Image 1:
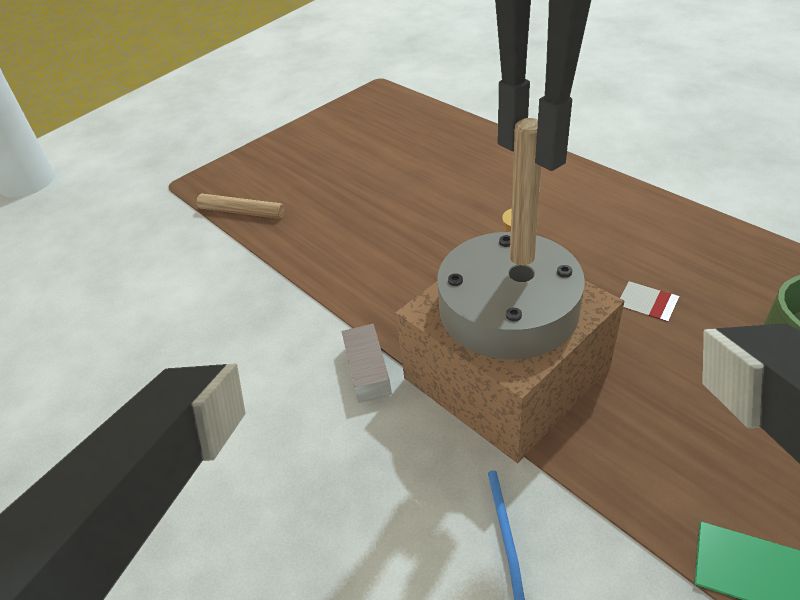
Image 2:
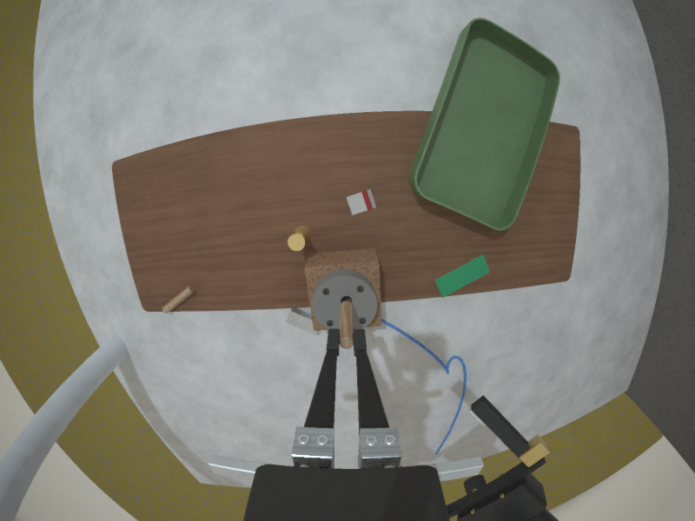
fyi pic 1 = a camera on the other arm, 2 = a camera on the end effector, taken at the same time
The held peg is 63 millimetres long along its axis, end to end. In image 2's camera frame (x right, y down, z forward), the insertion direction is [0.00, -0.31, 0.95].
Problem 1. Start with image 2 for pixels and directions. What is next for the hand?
It's lined up and straight, so push it straight in.
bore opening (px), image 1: (521, 273)
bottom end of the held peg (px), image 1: (522, 258)
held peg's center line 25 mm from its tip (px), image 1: (524, 210)
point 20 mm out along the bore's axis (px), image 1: (523, 236)
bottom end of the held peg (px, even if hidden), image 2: (346, 305)
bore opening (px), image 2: (346, 301)
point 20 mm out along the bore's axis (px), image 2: (346, 311)
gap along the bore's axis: 8.1 mm
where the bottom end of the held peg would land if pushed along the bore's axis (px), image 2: (346, 301)
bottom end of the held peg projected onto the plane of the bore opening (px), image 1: (521, 273)
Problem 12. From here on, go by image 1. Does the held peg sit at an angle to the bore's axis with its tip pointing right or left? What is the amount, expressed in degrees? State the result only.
0.0°
